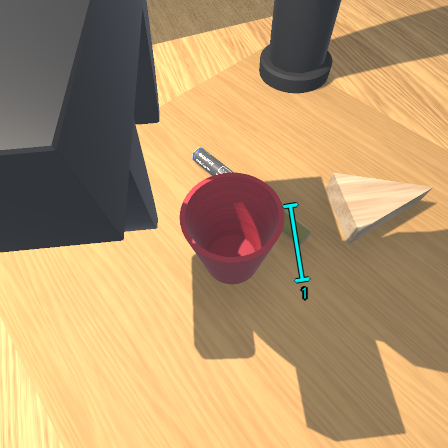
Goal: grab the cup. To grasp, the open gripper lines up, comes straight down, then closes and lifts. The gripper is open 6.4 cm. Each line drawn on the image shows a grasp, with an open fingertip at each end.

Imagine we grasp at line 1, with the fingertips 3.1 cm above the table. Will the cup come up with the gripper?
No.
